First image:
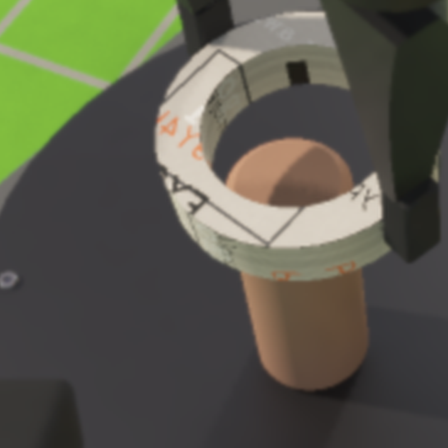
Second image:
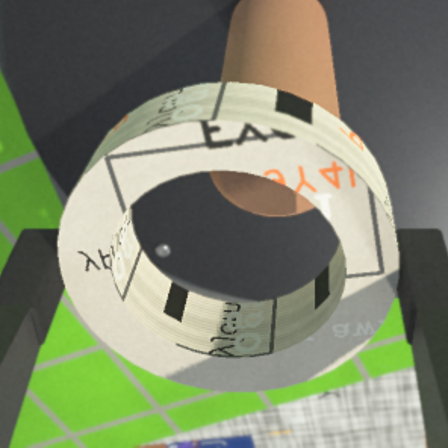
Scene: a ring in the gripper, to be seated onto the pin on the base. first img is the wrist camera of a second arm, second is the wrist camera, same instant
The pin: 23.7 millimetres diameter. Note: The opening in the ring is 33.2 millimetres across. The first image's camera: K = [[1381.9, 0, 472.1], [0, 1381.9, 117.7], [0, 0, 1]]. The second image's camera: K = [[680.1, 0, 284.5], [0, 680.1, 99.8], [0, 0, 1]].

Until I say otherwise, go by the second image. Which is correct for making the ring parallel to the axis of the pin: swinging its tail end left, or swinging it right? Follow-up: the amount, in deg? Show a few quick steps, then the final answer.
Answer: Leading end at (236, 220)
10 mm back along its center line: (229, 262)
If it were straight, that would be at (232, 267)
The difference has a component of 3.3 px left
At about 7.02 px/mm, that's 3.3 / 7.02 = 0.5 mm
Its tail end leans asin(0.5 / 10) = 3° that way, so its leading end points right
Answer: 3 degrees right
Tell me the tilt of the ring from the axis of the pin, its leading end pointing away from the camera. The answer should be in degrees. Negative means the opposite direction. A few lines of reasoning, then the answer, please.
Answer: If it were straight, the ring would be seen about 41° from end-on
It's seen about 37° from end-on
Its tail end leans 41 - 37 = 4° toward the camera, so its leading end points away from the camera
Answer: 4
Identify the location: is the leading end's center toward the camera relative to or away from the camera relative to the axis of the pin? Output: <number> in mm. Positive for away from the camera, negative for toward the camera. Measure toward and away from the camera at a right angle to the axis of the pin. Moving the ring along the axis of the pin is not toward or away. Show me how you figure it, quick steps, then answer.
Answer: The second image: leading end at (236, 220), pin at (276, 170)
The first image: leading end at (306, 160), pin at (288, 183)
Let g be the gap along the axis, d the offset away from the second image's camera, and s the offset to the right in the second image
s ≈ -6.0 mm
In the second image it looks 7.9 mm out along the axis: 0.59 g + 0.81 d + 0.04 s = 7.9
In the first image it looks 3.8 mm across the axis (right is positive): 0.89 d - 0.45 s = 3.8
Solving: g = 12.1 mm, d = 1.2 mm
Answer: 1.2
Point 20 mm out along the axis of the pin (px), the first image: (276, 114)
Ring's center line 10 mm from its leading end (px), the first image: (299, 128)
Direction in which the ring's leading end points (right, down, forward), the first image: [0.02, 0.56, 0.83]
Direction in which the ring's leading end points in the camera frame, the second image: [0.04, -0.44, 0.90]
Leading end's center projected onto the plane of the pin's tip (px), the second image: (240, 174)
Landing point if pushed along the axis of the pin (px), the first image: (312, 200)
